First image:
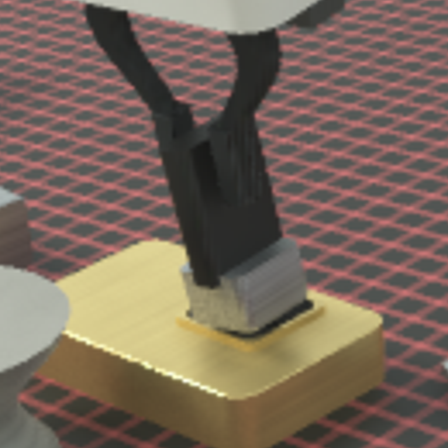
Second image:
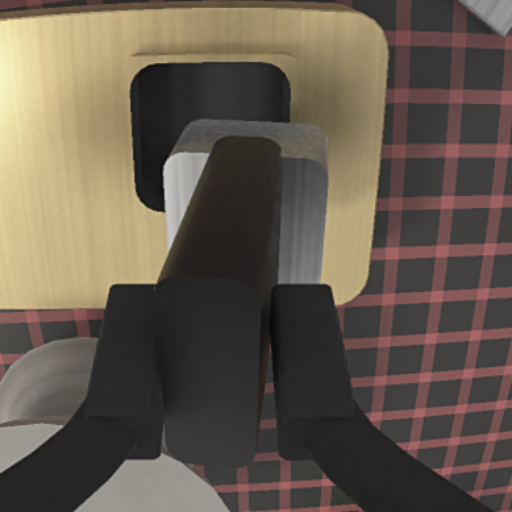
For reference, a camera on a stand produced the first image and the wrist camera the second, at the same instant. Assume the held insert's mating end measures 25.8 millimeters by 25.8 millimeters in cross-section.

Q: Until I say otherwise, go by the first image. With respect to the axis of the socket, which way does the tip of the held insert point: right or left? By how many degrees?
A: 10° right

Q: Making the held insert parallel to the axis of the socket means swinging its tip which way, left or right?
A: Left

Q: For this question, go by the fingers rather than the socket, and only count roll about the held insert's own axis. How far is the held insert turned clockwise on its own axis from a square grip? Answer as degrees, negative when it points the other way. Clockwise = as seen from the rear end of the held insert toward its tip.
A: 0

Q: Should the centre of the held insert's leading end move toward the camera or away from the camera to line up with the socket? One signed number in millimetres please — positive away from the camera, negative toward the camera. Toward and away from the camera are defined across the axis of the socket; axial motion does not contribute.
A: +10.8

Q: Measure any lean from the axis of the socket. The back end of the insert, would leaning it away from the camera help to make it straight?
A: No

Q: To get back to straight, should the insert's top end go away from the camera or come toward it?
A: Toward
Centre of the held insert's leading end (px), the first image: (251, 309)
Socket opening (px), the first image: (250, 309)
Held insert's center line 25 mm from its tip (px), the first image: (230, 228)
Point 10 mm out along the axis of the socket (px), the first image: (248, 277)
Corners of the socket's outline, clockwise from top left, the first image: (178, 314), (249, 278), (322, 303), (251, 341)
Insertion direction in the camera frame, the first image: [0.10, 0.82, 0.56]
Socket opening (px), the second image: (210, 139)
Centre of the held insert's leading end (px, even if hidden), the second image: (254, 184)
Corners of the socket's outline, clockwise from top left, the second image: (128, 64), (291, 62), (286, 211), (136, 212)
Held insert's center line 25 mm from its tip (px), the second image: (238, 255)
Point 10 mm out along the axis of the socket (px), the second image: (210, 155)
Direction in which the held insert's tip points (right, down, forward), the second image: [0.14, -0.56, 0.82]
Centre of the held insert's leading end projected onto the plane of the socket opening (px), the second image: (253, 175)
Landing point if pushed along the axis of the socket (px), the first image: (252, 325)

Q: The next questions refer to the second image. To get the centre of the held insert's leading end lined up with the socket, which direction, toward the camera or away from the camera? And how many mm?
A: 7.9 mm toward

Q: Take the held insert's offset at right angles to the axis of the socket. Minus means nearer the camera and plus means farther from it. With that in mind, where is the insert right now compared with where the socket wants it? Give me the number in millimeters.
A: +7.9 mm
